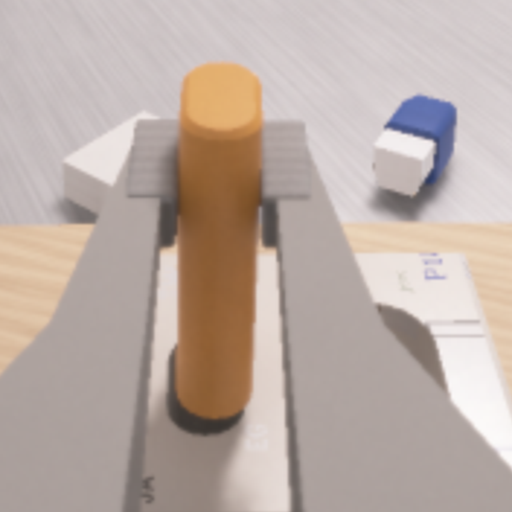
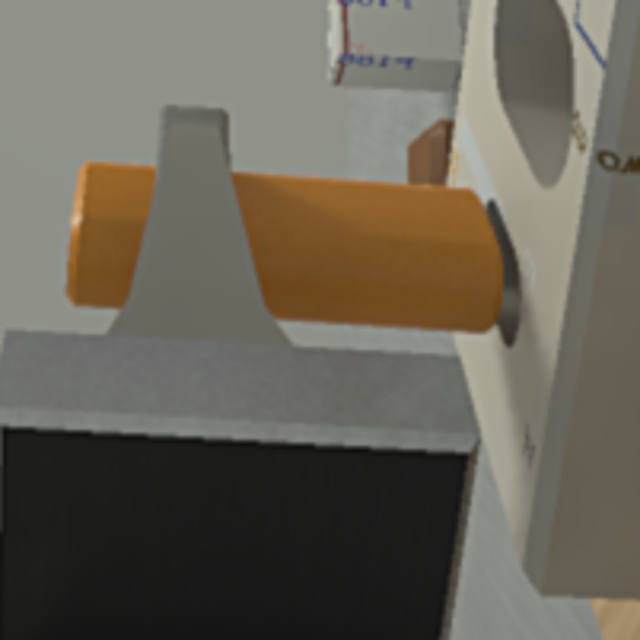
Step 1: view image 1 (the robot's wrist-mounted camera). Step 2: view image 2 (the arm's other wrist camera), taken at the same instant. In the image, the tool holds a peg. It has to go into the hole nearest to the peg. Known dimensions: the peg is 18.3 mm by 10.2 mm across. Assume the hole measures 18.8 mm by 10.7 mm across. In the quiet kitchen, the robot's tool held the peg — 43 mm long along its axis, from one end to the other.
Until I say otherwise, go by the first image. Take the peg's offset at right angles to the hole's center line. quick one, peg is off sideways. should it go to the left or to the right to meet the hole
to the left
